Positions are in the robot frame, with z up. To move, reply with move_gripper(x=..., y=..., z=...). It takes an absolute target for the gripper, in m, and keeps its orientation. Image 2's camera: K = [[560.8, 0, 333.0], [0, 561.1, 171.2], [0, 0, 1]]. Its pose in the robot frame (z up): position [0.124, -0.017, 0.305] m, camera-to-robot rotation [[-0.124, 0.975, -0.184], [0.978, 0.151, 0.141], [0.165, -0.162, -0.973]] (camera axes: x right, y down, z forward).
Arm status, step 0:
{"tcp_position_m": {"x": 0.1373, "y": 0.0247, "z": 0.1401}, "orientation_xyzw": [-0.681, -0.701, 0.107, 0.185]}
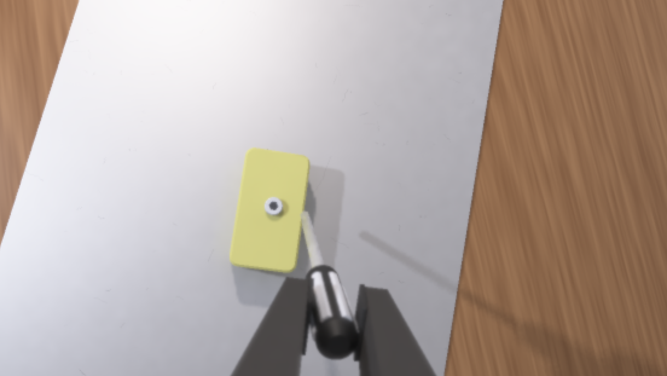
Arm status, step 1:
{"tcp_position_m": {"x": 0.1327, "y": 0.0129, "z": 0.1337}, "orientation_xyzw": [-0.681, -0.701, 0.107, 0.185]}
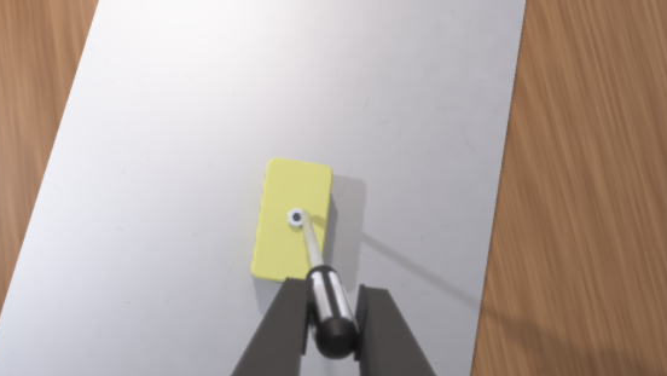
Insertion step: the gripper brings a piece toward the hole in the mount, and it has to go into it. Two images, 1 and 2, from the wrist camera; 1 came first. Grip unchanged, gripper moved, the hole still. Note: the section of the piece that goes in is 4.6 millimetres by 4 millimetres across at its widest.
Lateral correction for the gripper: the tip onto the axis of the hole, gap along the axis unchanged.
move_gripper(x=0.1341, y=0.0094, z=0.1337)
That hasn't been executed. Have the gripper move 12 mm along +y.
move_gripper(x=0.1327, y=0.0249, z=0.1337)
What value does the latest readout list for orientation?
[-0.681, -0.701, 0.107, 0.185]
